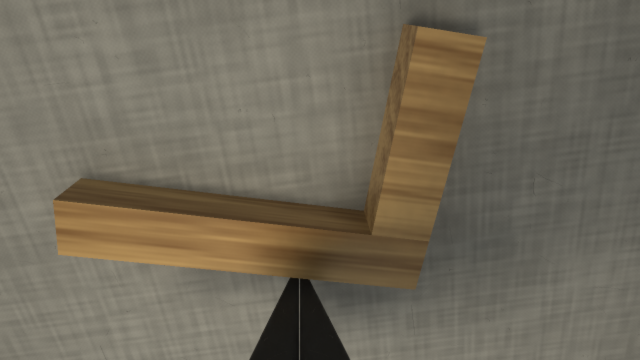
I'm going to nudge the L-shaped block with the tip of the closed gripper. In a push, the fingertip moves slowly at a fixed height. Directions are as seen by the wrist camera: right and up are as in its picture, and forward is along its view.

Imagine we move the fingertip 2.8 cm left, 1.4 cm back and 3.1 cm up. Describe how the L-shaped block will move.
It slides, and turns clockwise by about 15° (seen from above).

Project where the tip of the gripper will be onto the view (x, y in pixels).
[230, 212]
